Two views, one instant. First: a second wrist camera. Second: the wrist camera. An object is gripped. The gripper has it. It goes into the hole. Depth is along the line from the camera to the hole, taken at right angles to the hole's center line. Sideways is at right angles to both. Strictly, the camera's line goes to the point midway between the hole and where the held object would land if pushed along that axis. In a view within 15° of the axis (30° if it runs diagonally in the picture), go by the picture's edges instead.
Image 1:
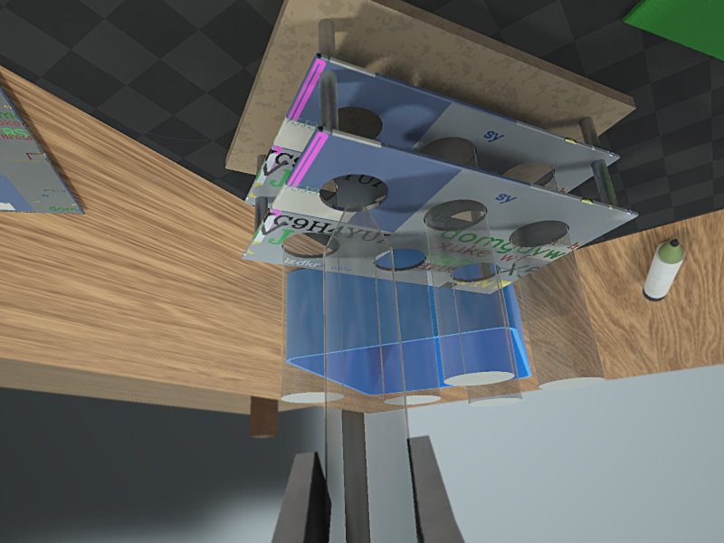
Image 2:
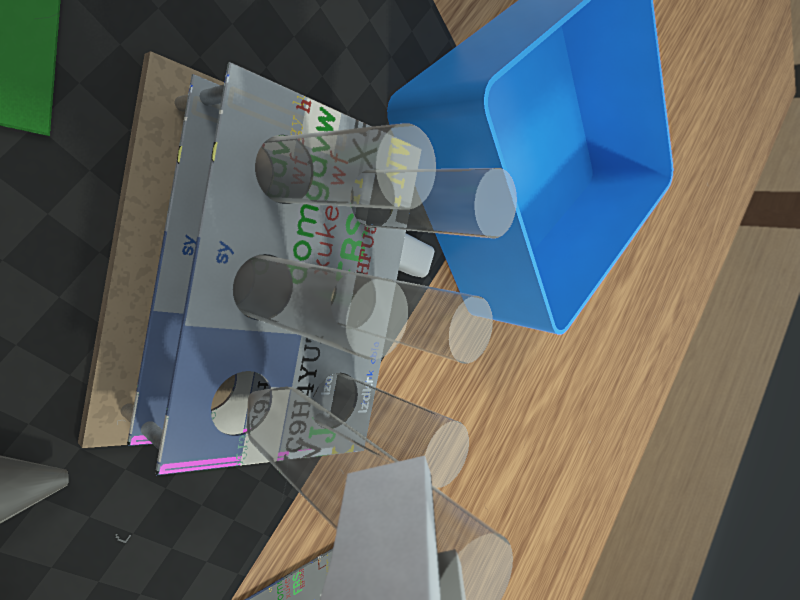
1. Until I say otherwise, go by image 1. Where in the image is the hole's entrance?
[354, 194]
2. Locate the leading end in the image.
[355, 204]
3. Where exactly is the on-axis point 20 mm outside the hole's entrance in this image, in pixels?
[357, 253]
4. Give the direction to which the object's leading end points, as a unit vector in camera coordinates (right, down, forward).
[-0.05, -0.86, 0.50]
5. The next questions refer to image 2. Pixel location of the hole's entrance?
[242, 403]
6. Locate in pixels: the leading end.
[255, 398]
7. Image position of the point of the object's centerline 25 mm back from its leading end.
[289, 428]
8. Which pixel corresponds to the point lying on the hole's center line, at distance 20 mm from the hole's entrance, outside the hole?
[275, 423]
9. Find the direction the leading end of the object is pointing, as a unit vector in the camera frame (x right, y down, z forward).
[-0.60, -0.20, 0.77]
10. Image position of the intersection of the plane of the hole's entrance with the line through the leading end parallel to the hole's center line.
[253, 397]
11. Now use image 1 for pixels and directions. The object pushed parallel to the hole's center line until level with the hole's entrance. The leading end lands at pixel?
[355, 201]
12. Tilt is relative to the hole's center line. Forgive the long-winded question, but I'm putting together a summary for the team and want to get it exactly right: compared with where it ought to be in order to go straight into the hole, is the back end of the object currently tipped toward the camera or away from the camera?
Toward
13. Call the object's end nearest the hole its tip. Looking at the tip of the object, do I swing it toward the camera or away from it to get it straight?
Toward
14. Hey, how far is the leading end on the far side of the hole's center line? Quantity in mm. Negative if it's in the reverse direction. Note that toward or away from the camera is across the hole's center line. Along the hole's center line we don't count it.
4
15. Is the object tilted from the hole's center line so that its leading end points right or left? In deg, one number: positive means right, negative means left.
0
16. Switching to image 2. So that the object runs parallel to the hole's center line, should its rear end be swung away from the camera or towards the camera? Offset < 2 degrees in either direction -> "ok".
Away
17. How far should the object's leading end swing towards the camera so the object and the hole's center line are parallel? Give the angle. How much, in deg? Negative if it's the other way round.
4
